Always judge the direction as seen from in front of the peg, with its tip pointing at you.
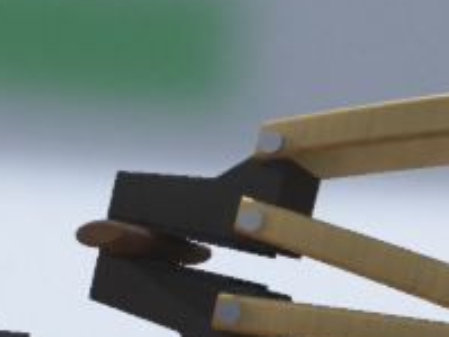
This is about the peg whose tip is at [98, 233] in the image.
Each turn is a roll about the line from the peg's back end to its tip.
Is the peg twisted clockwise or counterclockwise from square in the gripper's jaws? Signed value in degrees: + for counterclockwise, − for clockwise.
+12.7
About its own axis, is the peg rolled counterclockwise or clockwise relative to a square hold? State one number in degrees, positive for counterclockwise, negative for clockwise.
+12.7
